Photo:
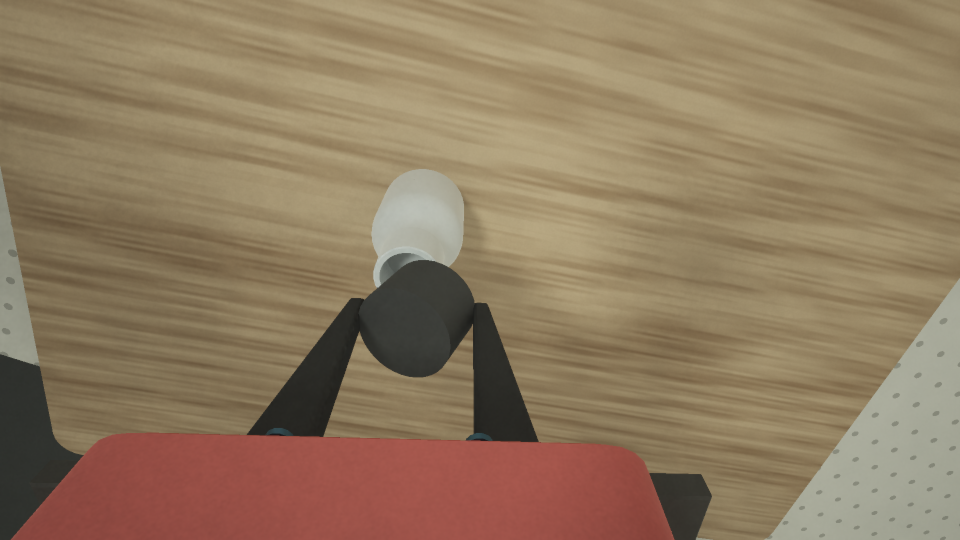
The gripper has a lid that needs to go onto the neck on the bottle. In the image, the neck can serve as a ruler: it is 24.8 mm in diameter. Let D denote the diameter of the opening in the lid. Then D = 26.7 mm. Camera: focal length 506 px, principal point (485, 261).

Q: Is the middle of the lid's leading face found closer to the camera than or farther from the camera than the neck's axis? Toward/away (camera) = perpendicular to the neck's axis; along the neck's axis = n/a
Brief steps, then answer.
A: Leading end at (432, 301), neck at (407, 278)
Gap along the axis ≈ 17.9 mm
Pushed straight on, it lands at (436, 275)
Its miss has a component of 7.1 px closer to the camera
Scale that way ≈ 2.43 px/mm
Offset = 7.1 / 2.43 = 2.9 mm
Final answer: Closer

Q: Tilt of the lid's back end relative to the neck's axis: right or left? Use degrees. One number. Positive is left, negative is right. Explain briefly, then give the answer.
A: Leading end at (432, 301)
20 mm back along its center line: (403, 333)
If it were straight, that would be at (428, 337)
The difference has a component of 24.5 px left
At about 3.41 px/mm, that's 24.5 / 3.41 = 7.2 mm
Its back end leans asin(7.2 / 20) = 21° that way, so its leading end points right
Final answer: 21

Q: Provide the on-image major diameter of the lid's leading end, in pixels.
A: 92 px

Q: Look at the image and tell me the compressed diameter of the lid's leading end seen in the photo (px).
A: 72 px

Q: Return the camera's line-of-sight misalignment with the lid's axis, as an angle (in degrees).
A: 39°

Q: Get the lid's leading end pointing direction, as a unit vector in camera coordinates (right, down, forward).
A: [0.34, -0.40, 0.85]

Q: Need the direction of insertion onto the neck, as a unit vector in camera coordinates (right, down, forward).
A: [-0.02, -0.45, 0.89]

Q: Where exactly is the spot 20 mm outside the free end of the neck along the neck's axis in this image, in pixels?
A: (400, 307)
